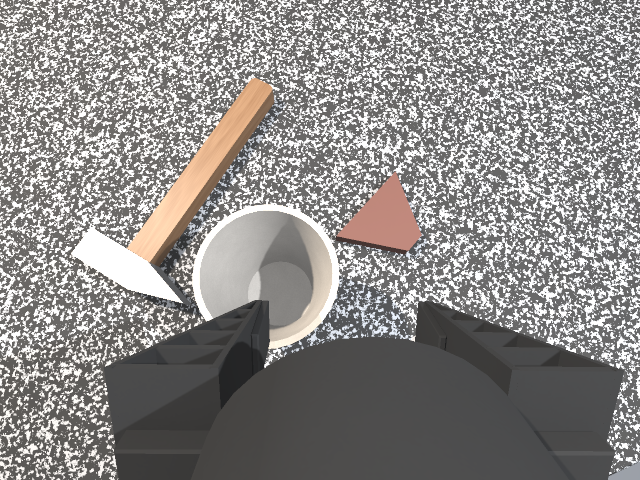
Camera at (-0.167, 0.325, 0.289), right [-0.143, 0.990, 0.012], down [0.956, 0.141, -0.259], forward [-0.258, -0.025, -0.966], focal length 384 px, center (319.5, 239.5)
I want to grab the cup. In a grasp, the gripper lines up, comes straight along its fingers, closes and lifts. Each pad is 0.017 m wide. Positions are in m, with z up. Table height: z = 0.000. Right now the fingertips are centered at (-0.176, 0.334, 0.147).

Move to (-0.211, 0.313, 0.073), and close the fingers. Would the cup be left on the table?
No

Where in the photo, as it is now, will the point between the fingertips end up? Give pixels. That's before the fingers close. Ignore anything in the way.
(305, 262)

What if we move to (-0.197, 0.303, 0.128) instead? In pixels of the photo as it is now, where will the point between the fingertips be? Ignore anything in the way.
(275, 263)

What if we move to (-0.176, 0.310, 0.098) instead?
(287, 320)
